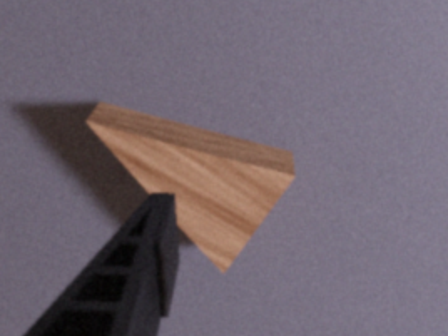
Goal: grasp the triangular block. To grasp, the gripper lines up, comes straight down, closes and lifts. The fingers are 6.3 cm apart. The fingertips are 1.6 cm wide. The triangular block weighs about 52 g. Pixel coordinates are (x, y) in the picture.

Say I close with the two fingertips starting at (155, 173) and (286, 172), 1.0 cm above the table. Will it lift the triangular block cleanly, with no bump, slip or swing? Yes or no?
No
